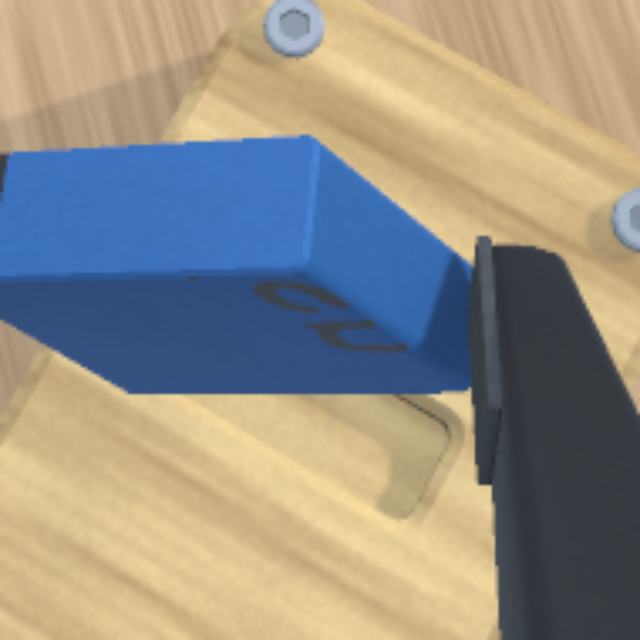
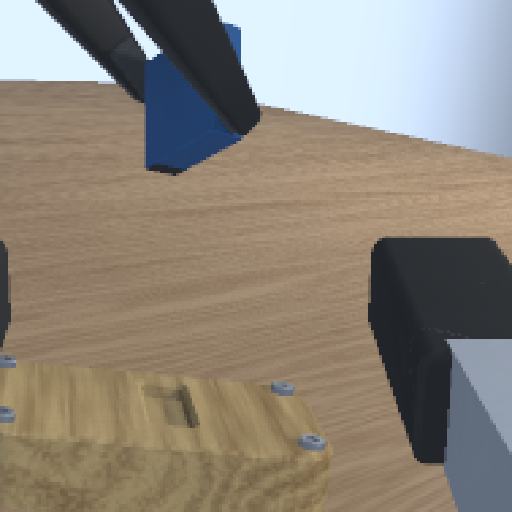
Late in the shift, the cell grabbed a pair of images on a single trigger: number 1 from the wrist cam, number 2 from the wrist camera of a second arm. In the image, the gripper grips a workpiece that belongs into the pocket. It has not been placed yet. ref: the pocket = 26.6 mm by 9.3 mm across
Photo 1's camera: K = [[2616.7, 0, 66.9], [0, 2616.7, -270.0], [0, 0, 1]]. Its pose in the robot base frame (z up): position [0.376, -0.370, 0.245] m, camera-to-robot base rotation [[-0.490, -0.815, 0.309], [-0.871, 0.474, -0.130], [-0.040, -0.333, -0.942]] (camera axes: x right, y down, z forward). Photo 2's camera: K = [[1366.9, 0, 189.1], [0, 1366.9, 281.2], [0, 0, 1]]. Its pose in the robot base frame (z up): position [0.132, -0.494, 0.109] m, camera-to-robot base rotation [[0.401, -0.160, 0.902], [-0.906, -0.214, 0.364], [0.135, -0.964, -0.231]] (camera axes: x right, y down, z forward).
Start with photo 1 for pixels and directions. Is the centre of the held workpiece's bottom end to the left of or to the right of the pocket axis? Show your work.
Lower end at [298, 333], pocket at [292, 394]
Gap along the axis ≈ 53.2 mm
Pushed straight in, it lands at [271, 406]
Its miss has a component of 21.9 px to the left
Scale that way ≈ 11.84 px/mm
Offset = 21.9 / 11.84 = 1.8 mm
So: left

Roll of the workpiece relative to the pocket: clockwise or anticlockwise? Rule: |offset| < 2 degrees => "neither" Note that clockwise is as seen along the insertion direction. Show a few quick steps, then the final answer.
Across its lower end, its midline runs from [292, 395] to [304, 272]
Matched to the pocket, that would run from [269, 389] to [327, 277]
So it's rolled about 25° anticlockwise
So: anticlockwise

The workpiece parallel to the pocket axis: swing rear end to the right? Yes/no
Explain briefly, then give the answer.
Lower end at [298, 333]
20 mm back along its center line: [152, 234]
If it were straight, that would be at [313, 293]
The difference has a component of 158.6 px to the left
At about 16.96 px/mm, that's 158.6 / 16.96 = 9.4 mm
Its rear end leans asin(9.4 / 20) = 28° that way, so its lower end points to the right
So: yes

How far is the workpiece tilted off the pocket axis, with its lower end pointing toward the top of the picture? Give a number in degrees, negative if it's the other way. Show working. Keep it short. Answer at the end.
Lower end at [298, 333]
20 mm back along its center line: [152, 234]
If it were straight, that would be at [313, 293]
The difference has a component of 66.8 px toward the top of the picture
At about 17.11 px/mm, that's 66.8 / 17.11 = 3.9 mm
Its rear end leans asin(3.9 / 20) = 11° that way, so its lower end points toward the bottom of the picture
So: -11

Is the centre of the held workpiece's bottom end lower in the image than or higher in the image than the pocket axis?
lower

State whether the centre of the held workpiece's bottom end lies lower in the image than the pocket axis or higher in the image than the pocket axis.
lower
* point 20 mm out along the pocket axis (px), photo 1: [303, 370]
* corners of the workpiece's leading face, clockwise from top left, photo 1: [137, 277], [484, 267], [476, 394], [121, 395]
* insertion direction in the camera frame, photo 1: [0.04, 0.33, 0.94]
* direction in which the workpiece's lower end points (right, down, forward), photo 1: [0.50, 0.46, 0.73]
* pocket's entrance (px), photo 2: [167, 402]
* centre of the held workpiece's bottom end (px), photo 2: [192, 154]
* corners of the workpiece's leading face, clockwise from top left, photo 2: [143, 169], [211, 130], [245, 138], [175, 176]
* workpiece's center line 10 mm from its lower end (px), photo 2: [192, 109]
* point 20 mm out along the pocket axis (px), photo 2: [180, 312]
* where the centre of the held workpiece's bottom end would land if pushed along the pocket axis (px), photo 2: [158, 400]
